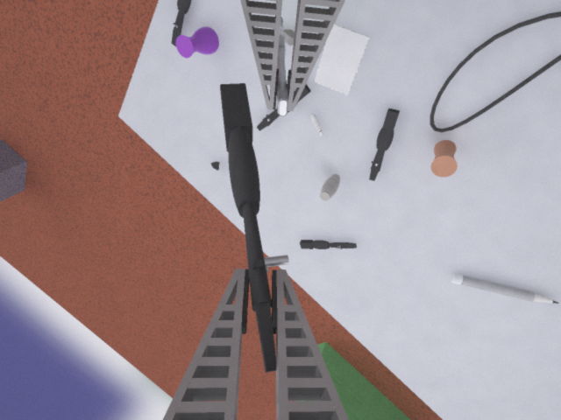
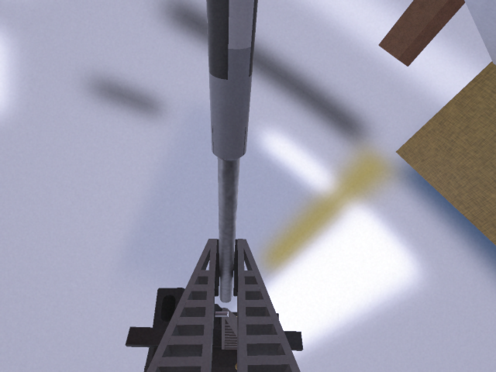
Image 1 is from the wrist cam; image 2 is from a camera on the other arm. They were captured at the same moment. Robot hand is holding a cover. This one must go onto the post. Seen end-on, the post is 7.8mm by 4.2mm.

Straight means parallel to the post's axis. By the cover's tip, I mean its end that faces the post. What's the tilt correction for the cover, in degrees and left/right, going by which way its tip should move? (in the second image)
14° right
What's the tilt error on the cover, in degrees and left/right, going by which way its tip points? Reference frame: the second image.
14° left
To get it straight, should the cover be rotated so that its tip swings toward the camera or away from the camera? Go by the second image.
Away from the camera
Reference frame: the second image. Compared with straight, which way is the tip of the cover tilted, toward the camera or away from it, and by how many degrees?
Toward the camera, 15°
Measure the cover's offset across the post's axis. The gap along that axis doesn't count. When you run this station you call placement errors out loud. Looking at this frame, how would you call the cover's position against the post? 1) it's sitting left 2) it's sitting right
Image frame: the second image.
1
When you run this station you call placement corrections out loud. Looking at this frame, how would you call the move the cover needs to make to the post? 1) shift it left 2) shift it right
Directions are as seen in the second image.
2
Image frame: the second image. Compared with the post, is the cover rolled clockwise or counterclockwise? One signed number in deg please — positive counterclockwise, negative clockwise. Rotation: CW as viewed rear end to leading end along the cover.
0
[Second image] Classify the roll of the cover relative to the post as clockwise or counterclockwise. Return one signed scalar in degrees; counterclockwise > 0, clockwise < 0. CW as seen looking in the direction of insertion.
0
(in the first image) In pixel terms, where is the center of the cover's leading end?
(233, 97)
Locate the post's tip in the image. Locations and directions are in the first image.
(283, 108)
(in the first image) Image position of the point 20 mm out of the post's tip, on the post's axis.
(284, 133)
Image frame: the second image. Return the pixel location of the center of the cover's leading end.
(168, 308)
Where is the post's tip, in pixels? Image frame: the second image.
(226, 292)
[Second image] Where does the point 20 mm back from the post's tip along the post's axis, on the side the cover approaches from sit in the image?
(225, 313)
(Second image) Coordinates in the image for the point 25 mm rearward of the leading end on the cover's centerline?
(189, 311)
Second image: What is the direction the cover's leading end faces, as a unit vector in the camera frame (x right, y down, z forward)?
[-0.10, -0.44, -0.89]
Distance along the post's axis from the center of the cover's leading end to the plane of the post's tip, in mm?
3 mm
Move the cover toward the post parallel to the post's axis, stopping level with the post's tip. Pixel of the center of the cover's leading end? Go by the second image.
(167, 304)
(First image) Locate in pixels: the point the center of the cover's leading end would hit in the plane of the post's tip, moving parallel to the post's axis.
(234, 94)
